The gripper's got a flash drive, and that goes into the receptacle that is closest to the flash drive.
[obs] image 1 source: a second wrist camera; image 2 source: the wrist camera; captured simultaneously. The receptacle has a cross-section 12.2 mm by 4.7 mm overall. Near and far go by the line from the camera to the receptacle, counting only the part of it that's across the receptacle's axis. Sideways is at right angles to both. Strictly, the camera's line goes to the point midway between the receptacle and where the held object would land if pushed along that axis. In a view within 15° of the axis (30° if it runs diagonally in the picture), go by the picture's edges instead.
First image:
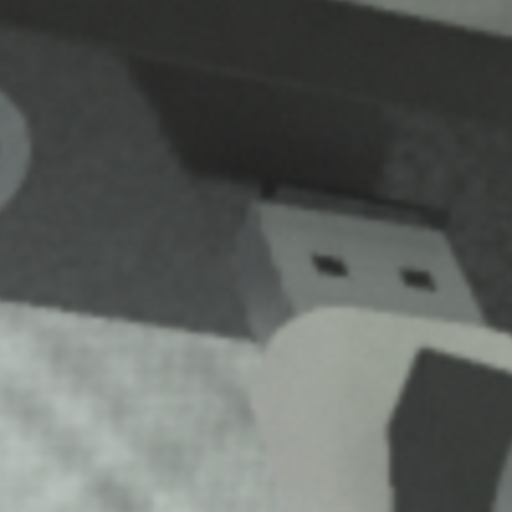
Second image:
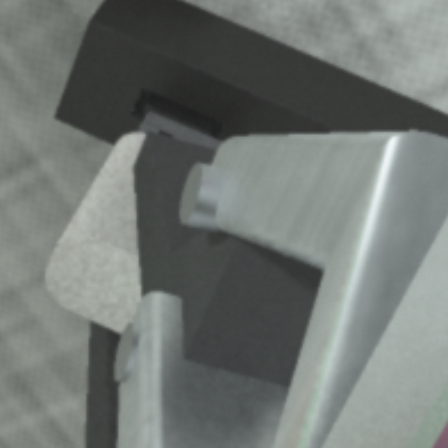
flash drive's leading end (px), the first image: (336, 245)
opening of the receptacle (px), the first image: (348, 228)
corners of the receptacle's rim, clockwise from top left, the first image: (265, 175), (453, 210), (427, 280), (241, 246)
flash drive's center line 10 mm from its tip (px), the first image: (379, 352)
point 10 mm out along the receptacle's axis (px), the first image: (400, 308)
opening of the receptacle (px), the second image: (177, 119)
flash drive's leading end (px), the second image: (185, 142)
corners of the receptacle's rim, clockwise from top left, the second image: (141, 87), (225, 124), (213, 152), (130, 114)
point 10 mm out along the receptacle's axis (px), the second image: (160, 155)
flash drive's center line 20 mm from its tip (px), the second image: (159, 204)
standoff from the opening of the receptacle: 3.9 mm
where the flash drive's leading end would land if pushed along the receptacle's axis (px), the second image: (191, 128)
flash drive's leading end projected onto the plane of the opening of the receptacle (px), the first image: (316, 215)
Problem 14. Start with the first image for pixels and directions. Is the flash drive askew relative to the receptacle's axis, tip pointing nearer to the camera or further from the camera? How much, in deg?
6° nearer
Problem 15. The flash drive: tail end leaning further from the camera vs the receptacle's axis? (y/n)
yes
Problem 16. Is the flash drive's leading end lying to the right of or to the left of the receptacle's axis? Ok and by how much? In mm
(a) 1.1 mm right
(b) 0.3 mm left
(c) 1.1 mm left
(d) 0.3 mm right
c
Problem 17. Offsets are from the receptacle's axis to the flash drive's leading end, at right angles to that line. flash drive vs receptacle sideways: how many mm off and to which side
1.1 mm, left
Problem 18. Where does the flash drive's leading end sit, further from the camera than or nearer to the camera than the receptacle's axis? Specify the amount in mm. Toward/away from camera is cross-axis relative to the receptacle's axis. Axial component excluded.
1.9 mm nearer
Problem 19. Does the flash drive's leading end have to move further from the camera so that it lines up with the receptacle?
yes
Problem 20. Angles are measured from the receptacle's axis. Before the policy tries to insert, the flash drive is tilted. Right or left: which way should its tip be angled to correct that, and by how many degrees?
Left, 6 degrees
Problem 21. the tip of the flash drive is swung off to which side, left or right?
right
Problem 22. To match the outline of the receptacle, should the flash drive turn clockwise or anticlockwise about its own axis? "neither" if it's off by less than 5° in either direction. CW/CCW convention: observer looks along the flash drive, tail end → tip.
neither
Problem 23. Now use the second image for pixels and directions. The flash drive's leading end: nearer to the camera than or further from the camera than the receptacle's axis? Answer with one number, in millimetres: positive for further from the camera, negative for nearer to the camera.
0.4
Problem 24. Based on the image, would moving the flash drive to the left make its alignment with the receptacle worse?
No
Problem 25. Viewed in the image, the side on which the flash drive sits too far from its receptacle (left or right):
Right
